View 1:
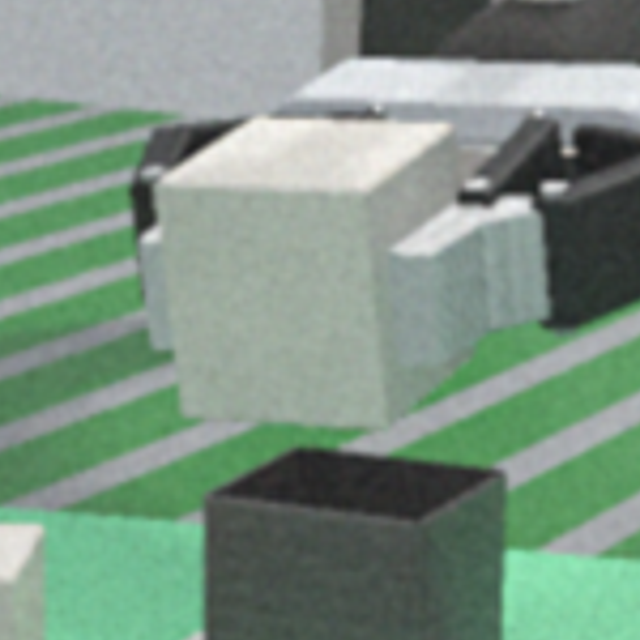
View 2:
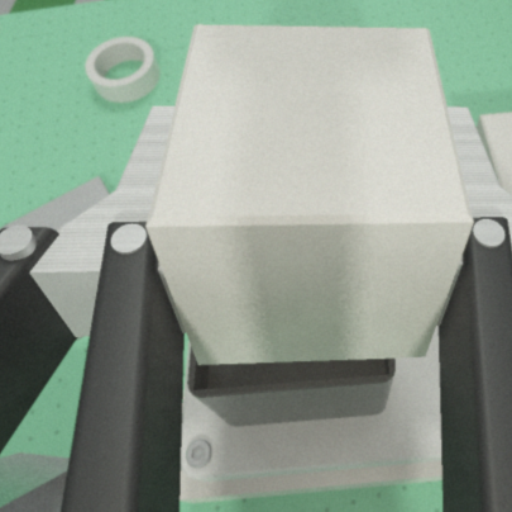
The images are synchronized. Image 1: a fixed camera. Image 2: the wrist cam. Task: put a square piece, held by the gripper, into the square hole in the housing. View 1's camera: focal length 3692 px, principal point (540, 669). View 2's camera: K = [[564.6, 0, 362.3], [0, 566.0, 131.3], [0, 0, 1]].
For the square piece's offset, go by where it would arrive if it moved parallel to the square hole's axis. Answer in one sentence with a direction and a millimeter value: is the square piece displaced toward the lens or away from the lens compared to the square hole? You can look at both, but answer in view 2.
It is displaced 2 mm toward the lens.
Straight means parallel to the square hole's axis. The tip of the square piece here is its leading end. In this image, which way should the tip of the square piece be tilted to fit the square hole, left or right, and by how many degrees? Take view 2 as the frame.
Right, 4.9 degrees
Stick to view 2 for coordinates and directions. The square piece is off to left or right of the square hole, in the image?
Right
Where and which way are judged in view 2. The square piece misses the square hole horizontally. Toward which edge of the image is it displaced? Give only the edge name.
right
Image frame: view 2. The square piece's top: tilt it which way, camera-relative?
Toward the camera.
